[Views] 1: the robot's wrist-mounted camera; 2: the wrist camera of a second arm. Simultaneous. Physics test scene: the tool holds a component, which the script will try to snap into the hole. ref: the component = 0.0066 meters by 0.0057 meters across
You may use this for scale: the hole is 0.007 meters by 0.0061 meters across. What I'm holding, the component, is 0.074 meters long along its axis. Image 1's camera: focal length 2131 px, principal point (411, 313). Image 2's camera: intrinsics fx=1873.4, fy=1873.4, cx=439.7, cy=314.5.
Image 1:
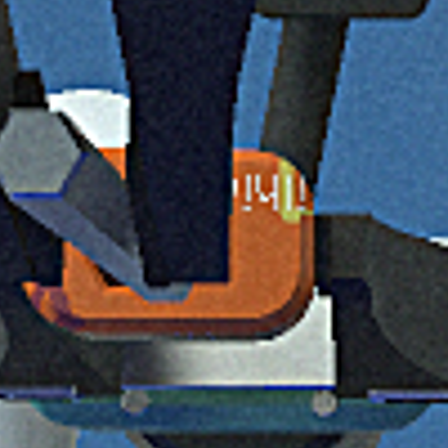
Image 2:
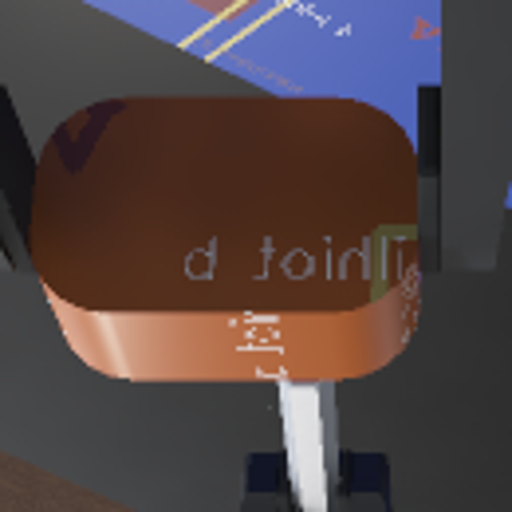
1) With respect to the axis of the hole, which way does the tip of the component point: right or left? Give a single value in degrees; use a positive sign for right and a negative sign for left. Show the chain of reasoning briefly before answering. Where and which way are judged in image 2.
Tip at (304, 364)
30 mm back along its center line: (313, 456)
If it were straight, that would be at (319, 455)
The difference has a component of 6.6 px left
At about 7.71 px/mm, that's 6.6 / 7.71 = 0.9 mm
Its tail end leans asin(0.9 / 30) = 2° that way, so its tip points right
Answer: 2
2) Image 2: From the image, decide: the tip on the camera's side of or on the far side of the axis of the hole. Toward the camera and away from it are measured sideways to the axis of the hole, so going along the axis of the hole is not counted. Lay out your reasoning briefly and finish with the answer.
Tip at (304, 364), hole at (190, 259)
Gap along the axis ≈ 37.8 mm
Pushed straight in, it lands at (279, 209)
Its miss has a component of 30.1 px away from the camera
Scale that way ≈ 9.16 px/mm
Offset = 30.1 / 9.16 = 3.3 mm
Answer: Far side
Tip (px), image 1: (166, 273)
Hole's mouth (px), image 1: (122, 260)
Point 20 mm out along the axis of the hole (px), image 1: (102, 239)
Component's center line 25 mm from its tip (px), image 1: (134, 244)
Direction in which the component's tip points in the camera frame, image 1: [0.00, 0.08, 1.00]
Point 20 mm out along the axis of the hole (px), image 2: (213, 343)
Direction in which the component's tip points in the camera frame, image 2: [0.03, -0.42, -0.91]
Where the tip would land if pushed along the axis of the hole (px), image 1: (194, 306)
